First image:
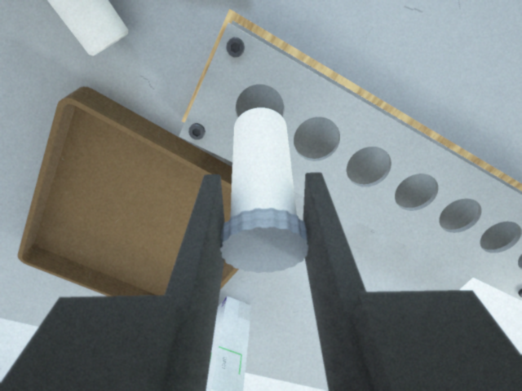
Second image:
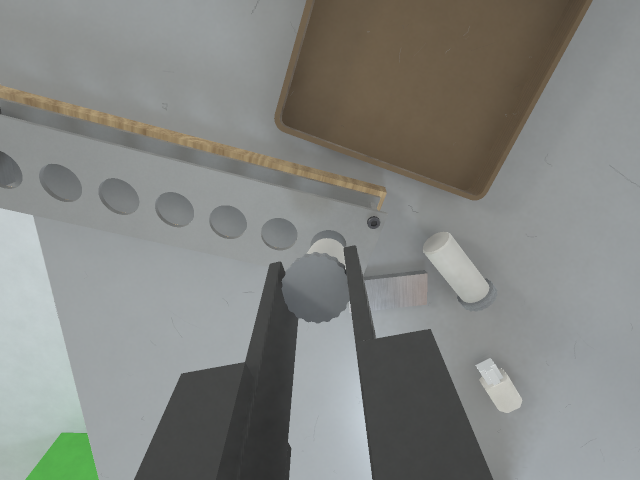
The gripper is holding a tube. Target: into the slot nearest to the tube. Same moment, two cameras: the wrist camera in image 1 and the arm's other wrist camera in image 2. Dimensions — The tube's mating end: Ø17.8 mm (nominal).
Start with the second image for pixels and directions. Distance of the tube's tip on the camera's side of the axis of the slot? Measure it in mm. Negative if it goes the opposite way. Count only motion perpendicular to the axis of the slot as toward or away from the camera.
2.5
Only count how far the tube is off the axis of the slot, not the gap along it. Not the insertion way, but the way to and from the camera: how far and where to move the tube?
2.5 mm farther from the camera
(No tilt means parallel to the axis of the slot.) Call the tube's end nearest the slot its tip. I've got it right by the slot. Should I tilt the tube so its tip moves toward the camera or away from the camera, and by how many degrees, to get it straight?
Tip toward the camera, 20°
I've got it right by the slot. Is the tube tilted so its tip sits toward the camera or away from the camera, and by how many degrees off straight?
Tip away from the camera, 20°
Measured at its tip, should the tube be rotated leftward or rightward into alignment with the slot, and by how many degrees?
Leftward, 5°
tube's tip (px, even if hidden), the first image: [260, 128]
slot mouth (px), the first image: [259, 109]
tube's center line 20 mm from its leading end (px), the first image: [261, 169]
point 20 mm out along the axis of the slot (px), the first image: [259, 125]
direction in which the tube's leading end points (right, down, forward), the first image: [-0.02, -0.77, 0.64]
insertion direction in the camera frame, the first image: [0.00, -0.49, 0.87]
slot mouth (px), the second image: [328, 246]
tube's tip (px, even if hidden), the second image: [327, 256]
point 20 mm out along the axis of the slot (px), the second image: [329, 268]
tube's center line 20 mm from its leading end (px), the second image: [323, 267]
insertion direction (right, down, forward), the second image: [0.00, -0.49, 0.87]
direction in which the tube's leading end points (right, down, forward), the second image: [0.10, -0.16, 0.98]
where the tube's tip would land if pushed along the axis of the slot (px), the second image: [326, 241]
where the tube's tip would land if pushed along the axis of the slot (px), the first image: [260, 116]
